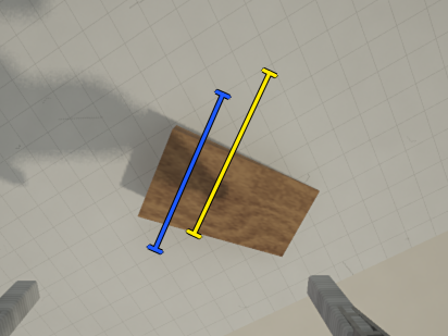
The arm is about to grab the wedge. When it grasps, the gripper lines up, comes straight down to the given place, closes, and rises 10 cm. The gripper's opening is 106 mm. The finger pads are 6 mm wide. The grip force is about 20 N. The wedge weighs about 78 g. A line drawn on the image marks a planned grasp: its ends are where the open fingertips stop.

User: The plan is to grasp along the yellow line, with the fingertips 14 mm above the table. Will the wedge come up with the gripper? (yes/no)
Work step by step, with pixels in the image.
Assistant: Open fingertips: [193, 234] and [269, 72]
Way in: clear.
The fingers overlap it by 17 mm from their tips.
Width at the pads: 51 mm
Once gripped, the pads press on it head-on.
Weight: about 78 g
Center of mass: [212, 190], 2 mm horizontally from the middle of where it's gripped
The pads can hold that.
Answer: yes
